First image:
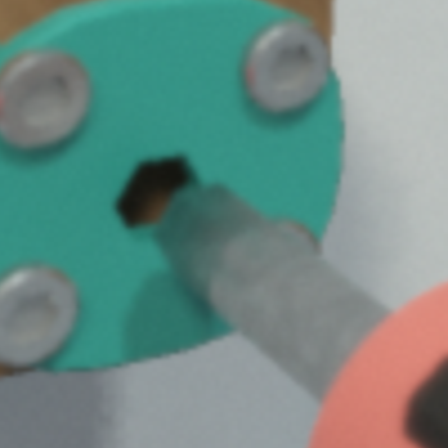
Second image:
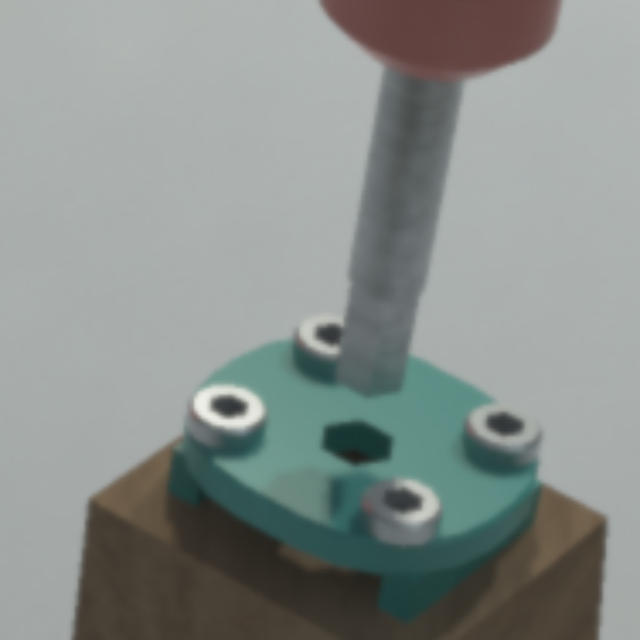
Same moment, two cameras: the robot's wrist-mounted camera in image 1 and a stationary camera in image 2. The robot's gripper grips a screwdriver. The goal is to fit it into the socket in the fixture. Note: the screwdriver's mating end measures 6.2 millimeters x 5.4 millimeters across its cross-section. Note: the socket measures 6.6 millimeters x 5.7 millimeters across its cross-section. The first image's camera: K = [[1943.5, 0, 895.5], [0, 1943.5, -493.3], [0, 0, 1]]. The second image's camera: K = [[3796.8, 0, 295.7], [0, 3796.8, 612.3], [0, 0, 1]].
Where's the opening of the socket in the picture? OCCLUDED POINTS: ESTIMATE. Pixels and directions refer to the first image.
(159, 198)
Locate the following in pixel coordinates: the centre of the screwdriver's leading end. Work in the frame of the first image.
(193, 223)
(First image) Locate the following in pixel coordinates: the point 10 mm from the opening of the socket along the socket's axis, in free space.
(213, 239)
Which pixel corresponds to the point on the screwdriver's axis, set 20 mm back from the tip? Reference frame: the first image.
(326, 332)
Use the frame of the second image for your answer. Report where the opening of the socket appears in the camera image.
(357, 442)
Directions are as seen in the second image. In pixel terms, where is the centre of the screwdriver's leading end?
(368, 377)
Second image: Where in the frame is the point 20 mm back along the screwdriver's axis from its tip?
(406, 173)
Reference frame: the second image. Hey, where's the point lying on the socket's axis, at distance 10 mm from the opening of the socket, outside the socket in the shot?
(374, 341)
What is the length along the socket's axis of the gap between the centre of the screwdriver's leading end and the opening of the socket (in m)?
0.0064
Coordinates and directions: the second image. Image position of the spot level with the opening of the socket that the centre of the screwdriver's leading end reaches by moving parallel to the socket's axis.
(357, 442)
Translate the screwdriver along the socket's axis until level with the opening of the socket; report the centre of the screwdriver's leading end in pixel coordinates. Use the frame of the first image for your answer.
(160, 197)
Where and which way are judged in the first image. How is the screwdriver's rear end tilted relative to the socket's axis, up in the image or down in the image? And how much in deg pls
3° down
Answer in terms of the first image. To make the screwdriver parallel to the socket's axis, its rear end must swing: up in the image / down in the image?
Up
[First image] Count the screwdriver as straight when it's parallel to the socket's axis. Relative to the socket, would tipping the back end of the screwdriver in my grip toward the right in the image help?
No
